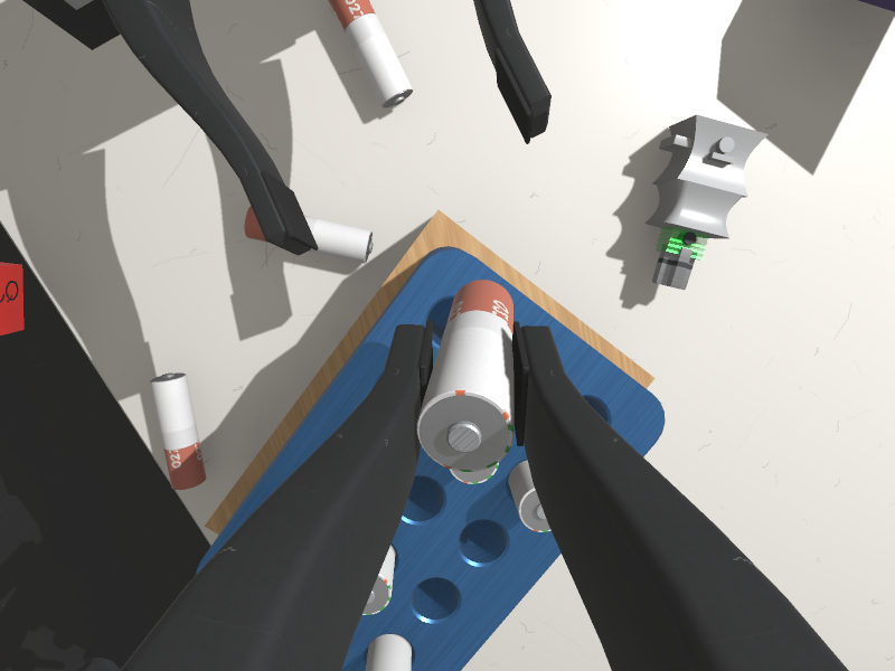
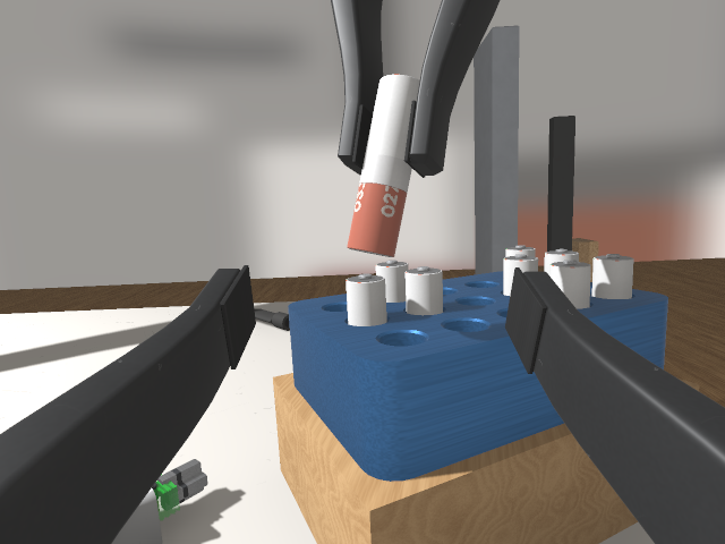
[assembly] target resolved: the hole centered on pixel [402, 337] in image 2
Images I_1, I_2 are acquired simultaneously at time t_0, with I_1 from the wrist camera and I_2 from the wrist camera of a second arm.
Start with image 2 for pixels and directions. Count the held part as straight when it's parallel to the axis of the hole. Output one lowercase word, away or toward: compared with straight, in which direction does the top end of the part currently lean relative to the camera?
away

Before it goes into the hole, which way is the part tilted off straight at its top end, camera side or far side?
Far side

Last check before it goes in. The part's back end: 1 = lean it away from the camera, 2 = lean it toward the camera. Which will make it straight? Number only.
2

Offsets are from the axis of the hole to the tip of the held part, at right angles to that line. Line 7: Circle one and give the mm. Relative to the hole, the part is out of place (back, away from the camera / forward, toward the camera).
Forward, toward the camera, 5.7 mm

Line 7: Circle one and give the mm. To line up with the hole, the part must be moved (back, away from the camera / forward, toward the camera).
Back, away from the camera, 5.7 mm

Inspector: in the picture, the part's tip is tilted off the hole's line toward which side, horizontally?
Left

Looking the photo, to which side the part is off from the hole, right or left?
Left

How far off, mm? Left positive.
8.6 mm
